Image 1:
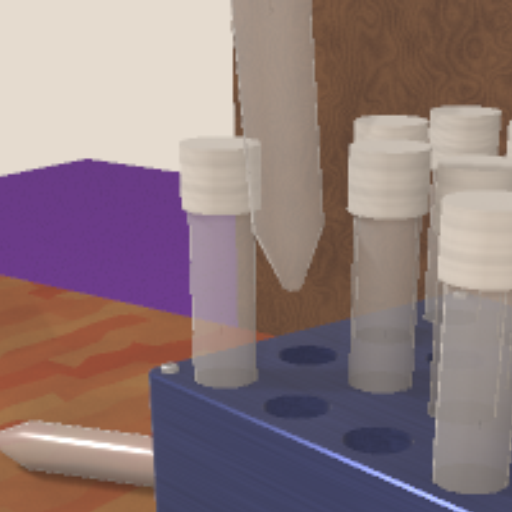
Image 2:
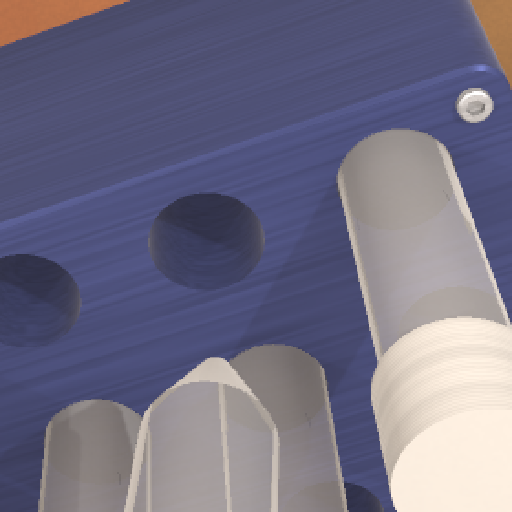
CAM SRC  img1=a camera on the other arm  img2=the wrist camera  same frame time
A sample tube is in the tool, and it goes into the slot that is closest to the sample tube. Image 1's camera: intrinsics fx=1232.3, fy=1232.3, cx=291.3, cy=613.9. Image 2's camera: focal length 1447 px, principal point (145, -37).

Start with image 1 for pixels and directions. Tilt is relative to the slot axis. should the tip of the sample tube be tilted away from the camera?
no

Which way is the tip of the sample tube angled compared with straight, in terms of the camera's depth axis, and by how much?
Away from the camera, 8°

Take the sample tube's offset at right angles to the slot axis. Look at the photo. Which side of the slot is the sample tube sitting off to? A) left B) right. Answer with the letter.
A

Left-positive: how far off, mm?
1.2 mm

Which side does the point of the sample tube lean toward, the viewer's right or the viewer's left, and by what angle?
The viewer's right, 4°

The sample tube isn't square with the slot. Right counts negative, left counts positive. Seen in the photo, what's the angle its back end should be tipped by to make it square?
-4°
